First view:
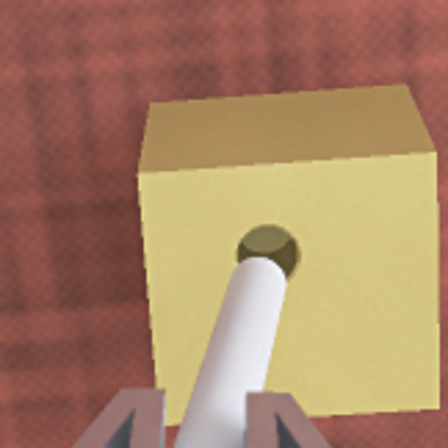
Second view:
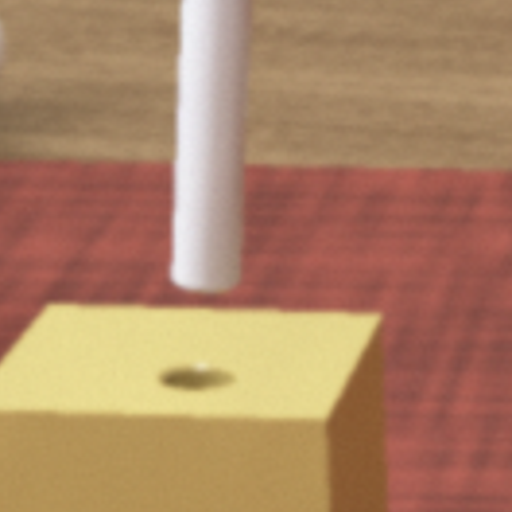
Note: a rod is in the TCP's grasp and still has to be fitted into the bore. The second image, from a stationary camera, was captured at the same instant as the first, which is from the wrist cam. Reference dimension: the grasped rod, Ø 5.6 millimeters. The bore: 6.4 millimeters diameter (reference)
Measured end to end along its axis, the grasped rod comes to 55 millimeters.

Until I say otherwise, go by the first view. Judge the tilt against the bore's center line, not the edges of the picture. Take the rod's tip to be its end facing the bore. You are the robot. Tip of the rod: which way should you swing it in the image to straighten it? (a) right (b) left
b
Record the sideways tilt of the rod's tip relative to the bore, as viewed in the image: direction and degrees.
Right, 6°
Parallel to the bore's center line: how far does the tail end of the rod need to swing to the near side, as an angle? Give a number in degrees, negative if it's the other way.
-2
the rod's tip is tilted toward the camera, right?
no
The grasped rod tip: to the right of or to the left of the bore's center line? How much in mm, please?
left, 1 mm
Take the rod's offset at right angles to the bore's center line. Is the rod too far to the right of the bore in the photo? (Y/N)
N
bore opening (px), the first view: (266,256)
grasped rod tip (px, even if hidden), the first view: (258,282)
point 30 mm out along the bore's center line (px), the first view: (274,362)
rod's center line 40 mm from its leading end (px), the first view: (215,432)
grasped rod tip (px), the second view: (206,283)
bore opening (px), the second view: (199,376)
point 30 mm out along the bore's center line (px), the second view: (180,33)
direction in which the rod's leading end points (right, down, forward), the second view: [-0.12, 0.91, 0.40]
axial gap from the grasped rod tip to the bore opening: 8 mm
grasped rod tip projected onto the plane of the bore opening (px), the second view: (211,377)
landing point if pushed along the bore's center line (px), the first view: (256,256)
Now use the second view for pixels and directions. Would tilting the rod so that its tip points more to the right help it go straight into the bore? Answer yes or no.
yes
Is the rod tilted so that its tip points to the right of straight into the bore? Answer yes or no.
no
